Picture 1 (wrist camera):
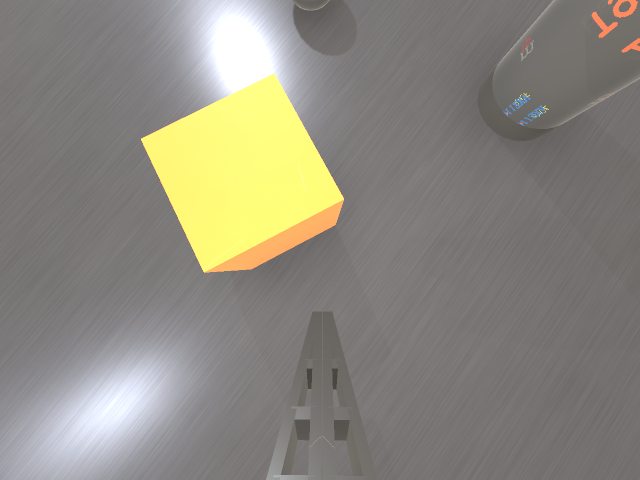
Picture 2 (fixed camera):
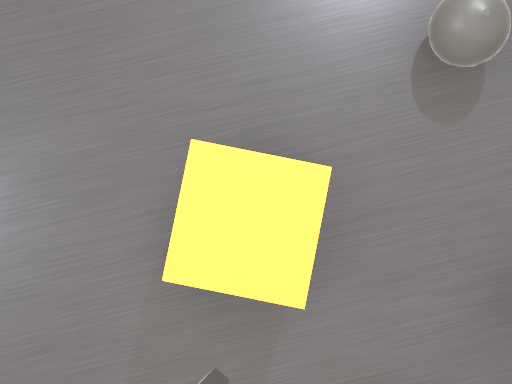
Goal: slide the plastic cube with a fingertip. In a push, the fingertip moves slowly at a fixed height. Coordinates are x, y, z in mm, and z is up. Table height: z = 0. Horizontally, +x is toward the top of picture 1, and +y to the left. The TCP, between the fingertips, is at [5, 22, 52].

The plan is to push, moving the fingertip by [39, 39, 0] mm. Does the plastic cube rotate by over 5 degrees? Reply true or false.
true

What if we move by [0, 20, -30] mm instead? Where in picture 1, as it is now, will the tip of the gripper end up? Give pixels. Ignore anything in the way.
[287, 307]

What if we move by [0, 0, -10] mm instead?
[322, 315]

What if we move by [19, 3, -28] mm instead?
[317, 274]

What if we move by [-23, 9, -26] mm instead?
[305, 352]
